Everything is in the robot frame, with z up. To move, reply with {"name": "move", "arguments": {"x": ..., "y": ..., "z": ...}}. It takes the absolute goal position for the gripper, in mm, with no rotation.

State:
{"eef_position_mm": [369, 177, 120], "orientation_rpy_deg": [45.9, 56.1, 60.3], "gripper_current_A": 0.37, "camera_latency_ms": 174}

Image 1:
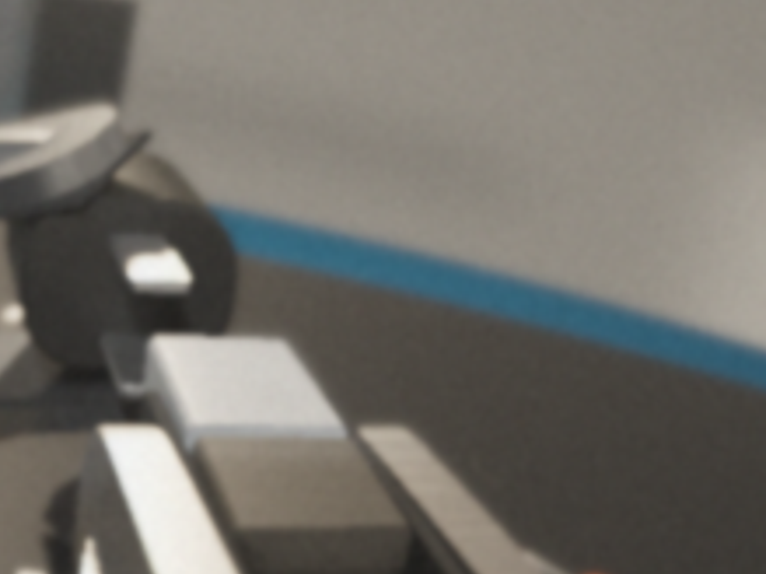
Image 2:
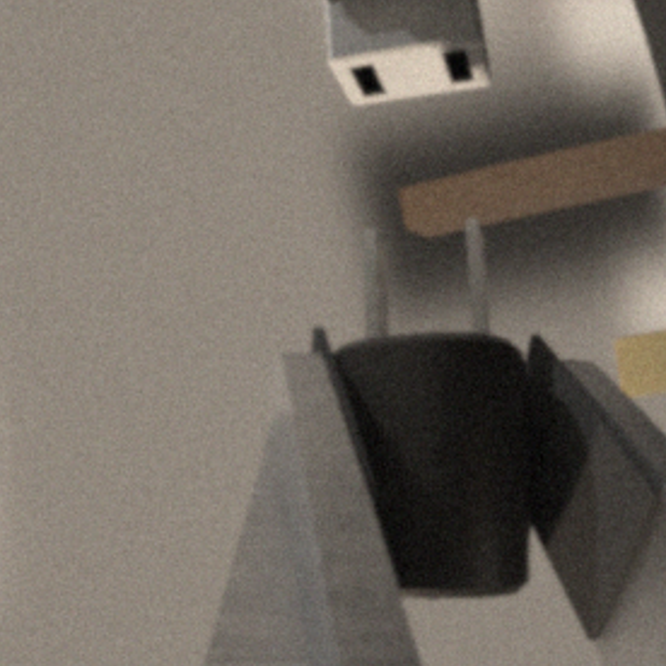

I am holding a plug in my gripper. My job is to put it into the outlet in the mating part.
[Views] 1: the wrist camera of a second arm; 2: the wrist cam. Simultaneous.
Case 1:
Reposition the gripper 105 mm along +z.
{"name": "move", "arguments": {"x": 369, "y": 177, "z": 225}}
